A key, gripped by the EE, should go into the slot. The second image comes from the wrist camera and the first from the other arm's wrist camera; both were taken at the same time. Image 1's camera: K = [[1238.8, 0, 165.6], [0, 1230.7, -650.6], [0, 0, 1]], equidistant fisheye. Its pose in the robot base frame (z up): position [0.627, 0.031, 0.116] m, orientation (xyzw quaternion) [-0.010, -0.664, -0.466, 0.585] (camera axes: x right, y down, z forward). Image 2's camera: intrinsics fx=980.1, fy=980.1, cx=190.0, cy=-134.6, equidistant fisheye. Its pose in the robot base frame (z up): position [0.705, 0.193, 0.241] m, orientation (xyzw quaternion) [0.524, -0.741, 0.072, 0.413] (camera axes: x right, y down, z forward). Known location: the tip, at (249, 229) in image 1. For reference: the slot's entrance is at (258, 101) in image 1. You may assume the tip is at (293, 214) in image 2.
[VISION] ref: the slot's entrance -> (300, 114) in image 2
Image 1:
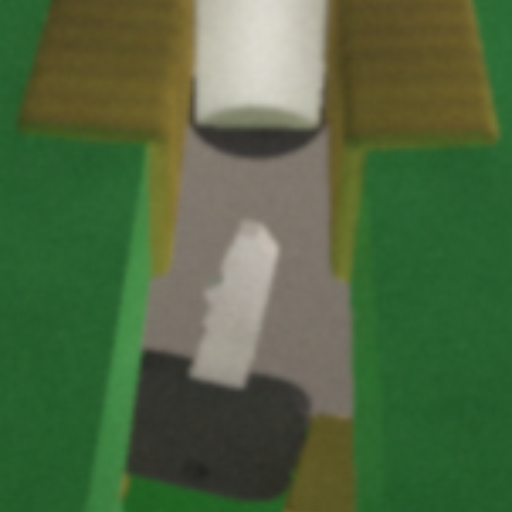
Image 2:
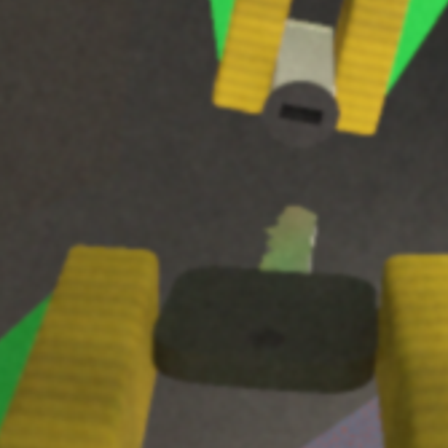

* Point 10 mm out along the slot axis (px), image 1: (255, 165)
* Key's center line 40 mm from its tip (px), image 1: (197, 455)
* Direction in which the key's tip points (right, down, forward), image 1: [0.11, -0.99, -0.04]
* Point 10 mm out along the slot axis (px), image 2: (299, 149)
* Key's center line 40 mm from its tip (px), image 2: (264, 348)
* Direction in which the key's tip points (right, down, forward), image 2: [0.17, 0.01, 0.99]
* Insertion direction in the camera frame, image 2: [0.11, -0.29, 0.95]
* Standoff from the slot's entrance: 24.2 mm
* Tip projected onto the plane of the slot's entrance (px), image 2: (297, 121)
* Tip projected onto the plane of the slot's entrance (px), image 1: (255, 88)
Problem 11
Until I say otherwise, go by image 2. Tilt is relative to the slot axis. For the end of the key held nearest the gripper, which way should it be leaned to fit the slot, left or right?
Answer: right
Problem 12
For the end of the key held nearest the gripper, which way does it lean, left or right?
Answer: left
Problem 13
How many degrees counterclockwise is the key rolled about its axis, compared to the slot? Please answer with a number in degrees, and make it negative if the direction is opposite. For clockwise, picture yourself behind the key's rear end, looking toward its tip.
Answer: 11.3
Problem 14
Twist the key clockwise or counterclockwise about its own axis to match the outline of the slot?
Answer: Clockwise
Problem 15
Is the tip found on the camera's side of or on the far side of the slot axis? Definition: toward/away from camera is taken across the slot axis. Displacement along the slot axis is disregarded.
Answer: Far side
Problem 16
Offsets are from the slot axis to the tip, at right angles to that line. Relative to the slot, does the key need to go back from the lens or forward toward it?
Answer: Forward toward the lens, 1.4 mm.
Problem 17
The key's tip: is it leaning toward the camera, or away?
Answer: away
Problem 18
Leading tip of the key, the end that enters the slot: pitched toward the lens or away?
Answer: Away
